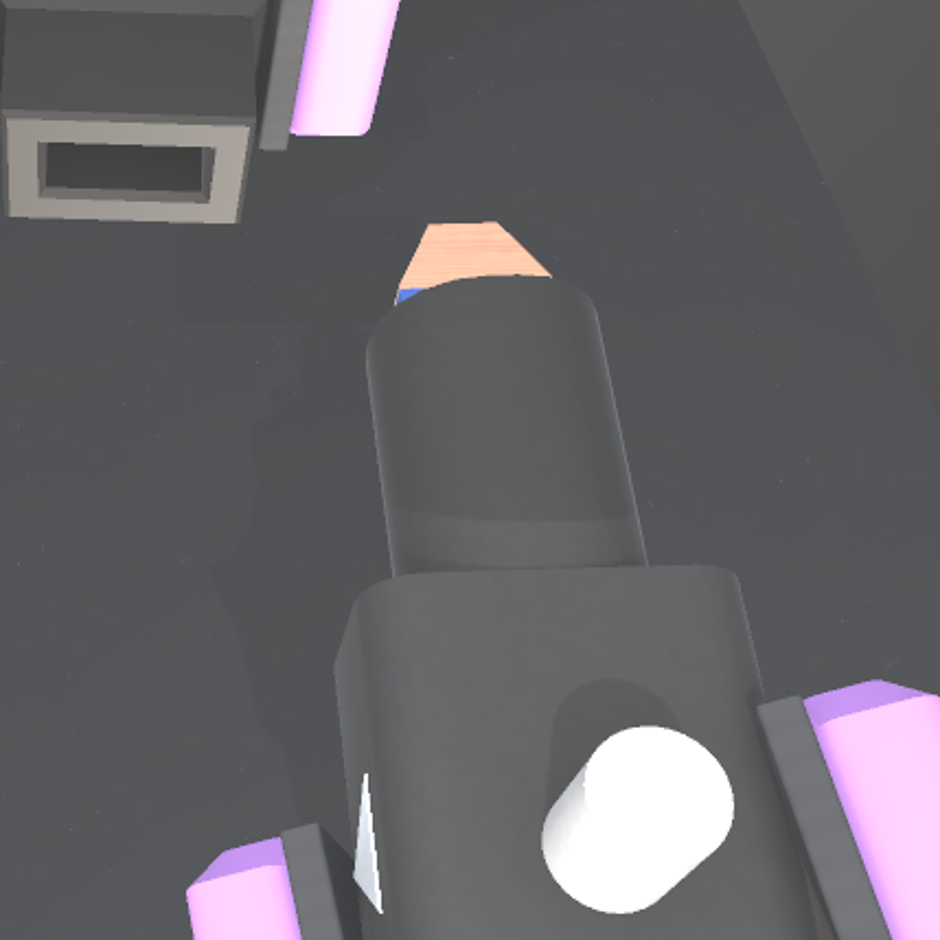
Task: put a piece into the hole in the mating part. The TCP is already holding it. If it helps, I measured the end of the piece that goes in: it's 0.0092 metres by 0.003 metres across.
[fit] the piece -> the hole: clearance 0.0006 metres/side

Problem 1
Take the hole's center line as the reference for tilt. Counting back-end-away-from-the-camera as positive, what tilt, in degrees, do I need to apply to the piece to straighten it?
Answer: -2 degrees

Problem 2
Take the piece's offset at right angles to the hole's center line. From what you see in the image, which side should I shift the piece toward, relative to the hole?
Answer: The left

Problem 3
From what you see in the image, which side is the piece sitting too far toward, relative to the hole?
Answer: The right

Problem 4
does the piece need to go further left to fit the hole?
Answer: yes

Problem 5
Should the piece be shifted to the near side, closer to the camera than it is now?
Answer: No

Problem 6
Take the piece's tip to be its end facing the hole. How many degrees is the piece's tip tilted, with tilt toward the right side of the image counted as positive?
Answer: -3°

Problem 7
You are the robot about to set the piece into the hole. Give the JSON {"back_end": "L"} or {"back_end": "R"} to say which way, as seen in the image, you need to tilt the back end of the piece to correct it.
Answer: {"back_end": "L"}
